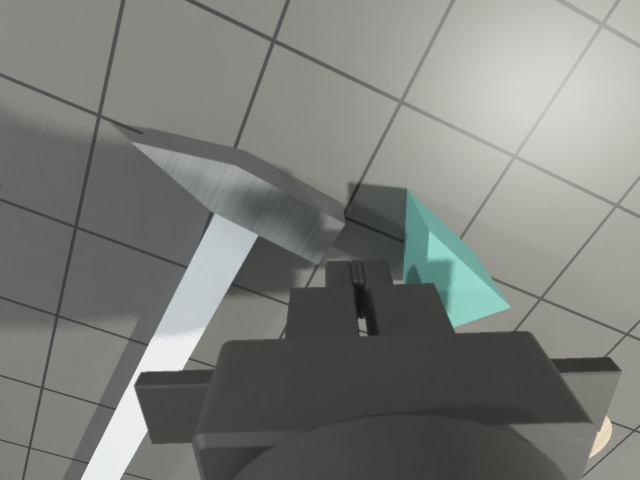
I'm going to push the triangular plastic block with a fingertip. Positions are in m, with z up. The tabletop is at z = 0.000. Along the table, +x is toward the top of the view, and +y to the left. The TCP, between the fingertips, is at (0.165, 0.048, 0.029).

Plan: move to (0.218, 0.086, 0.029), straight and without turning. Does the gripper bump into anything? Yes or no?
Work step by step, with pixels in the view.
Path of the gripper's tip: (356, 278) to (248, 143)
Height above the table: 0.029 m to 0.029 m
Nothing is in the way.
Answer: No
